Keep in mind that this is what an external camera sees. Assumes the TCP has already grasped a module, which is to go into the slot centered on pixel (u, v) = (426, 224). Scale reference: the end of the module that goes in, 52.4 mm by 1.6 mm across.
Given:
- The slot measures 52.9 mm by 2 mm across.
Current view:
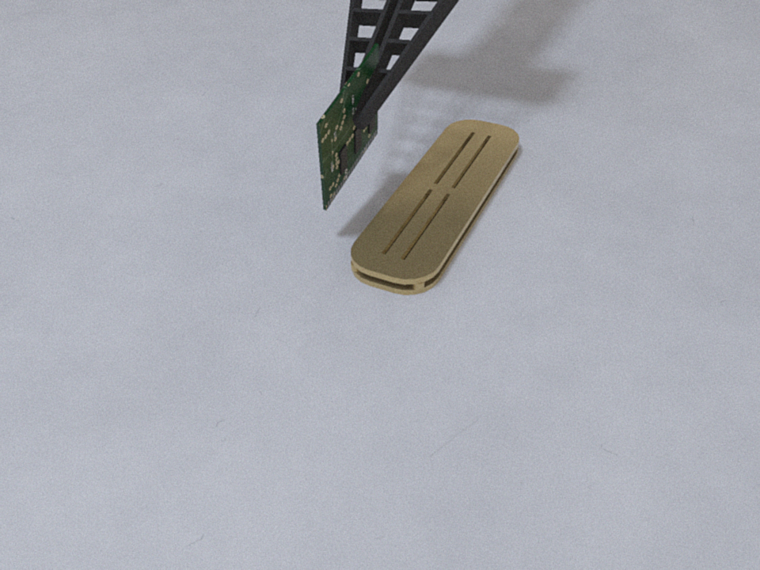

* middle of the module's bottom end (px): (351, 170)
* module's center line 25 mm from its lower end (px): (350, 130)
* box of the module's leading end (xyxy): [323, 133, 377, 210]
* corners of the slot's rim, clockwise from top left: (446, 193), (450, 194), (404, 259), (400, 258)
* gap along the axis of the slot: 14.4 mm
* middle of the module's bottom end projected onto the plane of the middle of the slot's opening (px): (353, 196)
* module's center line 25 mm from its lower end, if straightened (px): (348, 121)
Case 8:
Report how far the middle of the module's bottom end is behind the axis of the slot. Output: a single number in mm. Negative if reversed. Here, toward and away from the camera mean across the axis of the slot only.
23.4
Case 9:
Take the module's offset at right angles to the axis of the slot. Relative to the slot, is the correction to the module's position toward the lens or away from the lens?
Toward the lens
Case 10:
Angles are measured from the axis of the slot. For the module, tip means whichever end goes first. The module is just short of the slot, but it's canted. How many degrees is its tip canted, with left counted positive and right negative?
+2.0°
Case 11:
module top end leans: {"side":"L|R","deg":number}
{"side":"R","deg":2.0}
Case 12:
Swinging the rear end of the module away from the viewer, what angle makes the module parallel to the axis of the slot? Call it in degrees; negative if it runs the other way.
15.0
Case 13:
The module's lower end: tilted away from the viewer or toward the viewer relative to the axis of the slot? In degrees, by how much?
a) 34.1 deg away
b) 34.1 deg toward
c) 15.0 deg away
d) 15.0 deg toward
c
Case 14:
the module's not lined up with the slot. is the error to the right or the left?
to the left
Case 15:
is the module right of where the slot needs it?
no
